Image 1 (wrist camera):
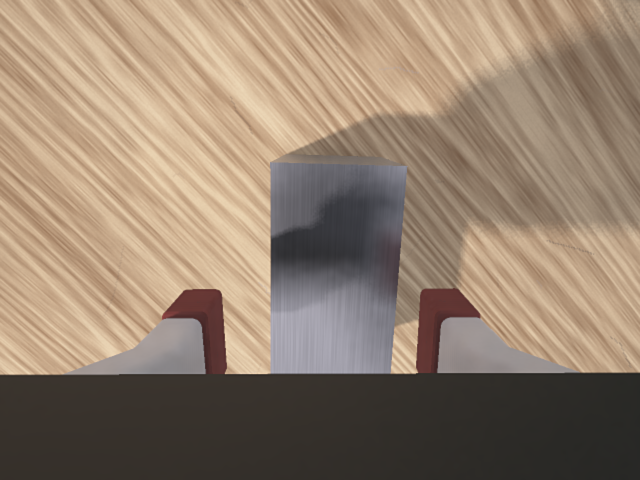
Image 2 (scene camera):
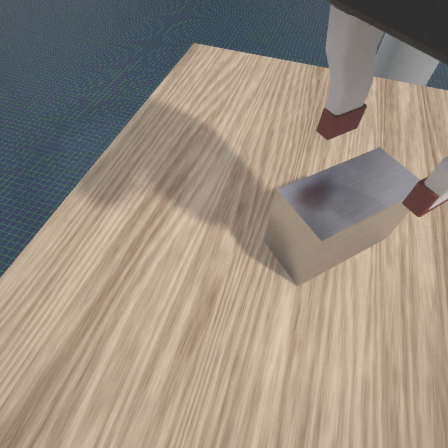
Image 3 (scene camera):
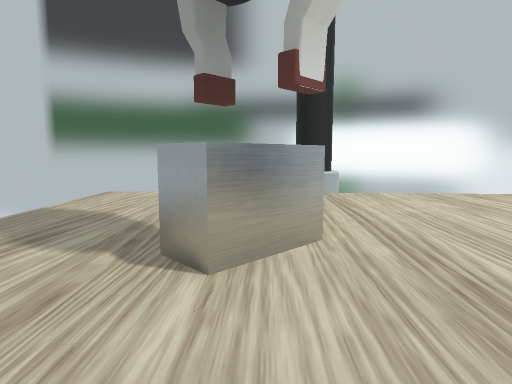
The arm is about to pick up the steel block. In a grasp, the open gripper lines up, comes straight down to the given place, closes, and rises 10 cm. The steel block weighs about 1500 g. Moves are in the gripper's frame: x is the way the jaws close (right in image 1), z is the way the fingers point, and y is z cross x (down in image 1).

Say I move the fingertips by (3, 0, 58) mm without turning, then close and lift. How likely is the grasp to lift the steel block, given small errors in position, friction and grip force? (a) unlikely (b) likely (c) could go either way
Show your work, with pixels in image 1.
Open fingertips: (264, 265) and (391, 264)
Their height above the table: 22 mm
Way in: clear.
The fingers overlap it by 34 mm from their tips.
Width at the pads: 40 mm
Once gripped, the pads press on it head-on.
Weight: about 1500 g
Center of mass: (331, 268), 1 mm horizontally from the middle of where it's gripped
The pads can hold that.
Answer: b
